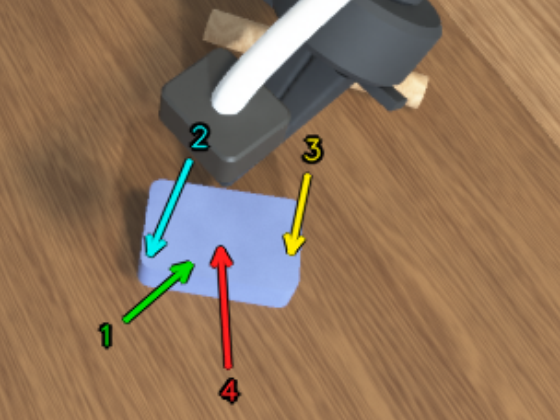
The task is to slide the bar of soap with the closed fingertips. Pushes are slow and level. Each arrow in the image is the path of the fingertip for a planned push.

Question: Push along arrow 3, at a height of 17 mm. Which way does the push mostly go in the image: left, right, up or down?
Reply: down

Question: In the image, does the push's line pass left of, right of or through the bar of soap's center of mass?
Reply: Right of it

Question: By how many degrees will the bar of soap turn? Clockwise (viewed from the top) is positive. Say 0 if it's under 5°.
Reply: 21
